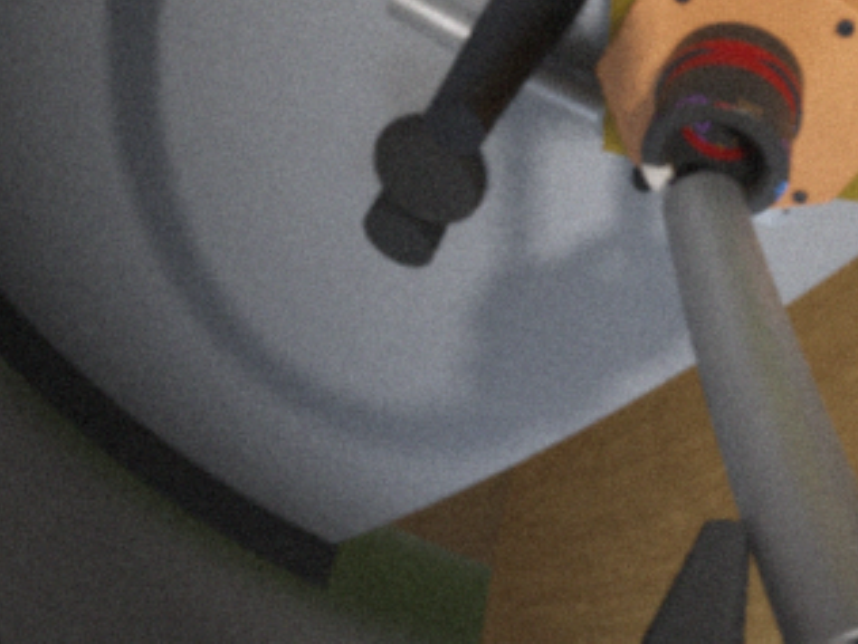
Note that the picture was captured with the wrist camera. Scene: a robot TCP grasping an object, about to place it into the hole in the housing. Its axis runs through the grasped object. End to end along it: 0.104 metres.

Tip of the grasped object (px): (702, 204)
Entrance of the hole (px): (714, 167)
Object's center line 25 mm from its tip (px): (724, 280)
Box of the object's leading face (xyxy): [661, 173, 742, 234]
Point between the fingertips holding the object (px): (829, 532)
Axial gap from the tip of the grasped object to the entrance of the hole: 5.7 mm
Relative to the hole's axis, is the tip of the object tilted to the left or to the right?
Left
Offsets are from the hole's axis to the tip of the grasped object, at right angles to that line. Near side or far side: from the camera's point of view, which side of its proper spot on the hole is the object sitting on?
Far side
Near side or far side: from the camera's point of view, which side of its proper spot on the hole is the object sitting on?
Far side
